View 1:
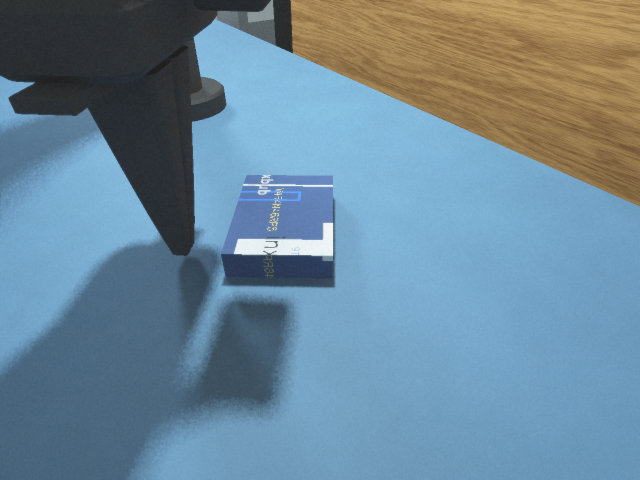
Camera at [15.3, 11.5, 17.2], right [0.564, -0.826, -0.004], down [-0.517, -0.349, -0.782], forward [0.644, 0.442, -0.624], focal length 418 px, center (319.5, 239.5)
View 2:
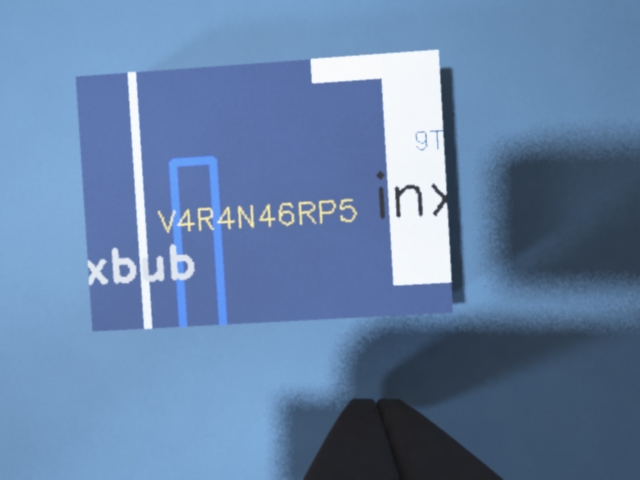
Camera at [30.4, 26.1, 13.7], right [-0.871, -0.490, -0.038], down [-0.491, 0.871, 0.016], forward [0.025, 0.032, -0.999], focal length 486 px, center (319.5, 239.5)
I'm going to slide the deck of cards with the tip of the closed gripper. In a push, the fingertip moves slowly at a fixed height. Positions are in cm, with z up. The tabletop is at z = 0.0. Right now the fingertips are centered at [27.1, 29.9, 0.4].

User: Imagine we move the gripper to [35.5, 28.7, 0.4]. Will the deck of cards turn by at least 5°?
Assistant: Yes.
